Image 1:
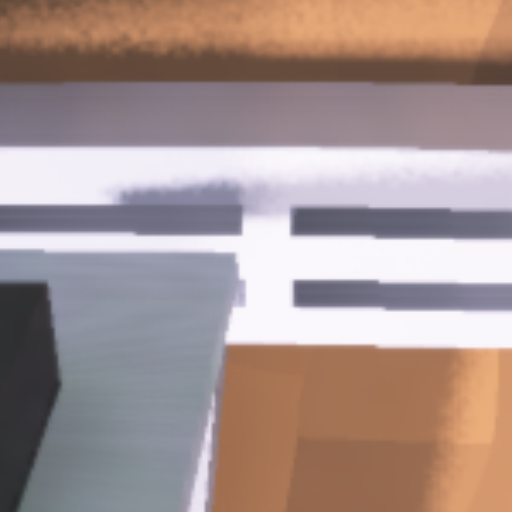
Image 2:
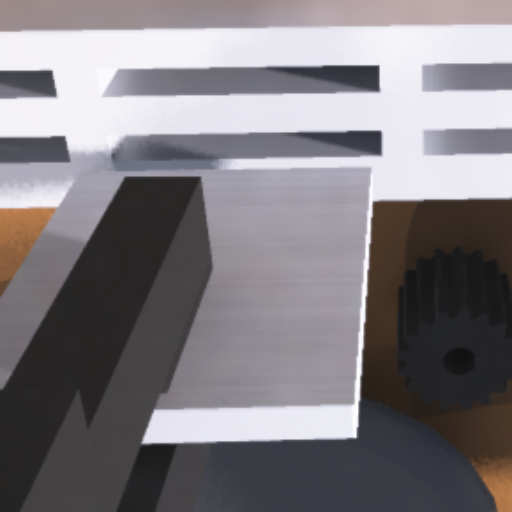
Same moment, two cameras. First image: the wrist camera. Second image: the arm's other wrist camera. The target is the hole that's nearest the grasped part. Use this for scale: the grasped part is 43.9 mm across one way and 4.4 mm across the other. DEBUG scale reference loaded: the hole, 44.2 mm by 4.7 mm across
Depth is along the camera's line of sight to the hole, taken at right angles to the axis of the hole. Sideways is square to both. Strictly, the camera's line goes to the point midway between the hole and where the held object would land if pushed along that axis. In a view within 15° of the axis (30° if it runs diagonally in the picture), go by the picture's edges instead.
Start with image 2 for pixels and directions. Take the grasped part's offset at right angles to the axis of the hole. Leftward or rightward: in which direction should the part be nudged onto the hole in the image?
Rightward
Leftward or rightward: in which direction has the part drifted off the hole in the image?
Leftward
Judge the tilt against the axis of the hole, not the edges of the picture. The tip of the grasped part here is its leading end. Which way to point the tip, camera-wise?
Toward the camera.
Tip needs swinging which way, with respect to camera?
Toward the camera.
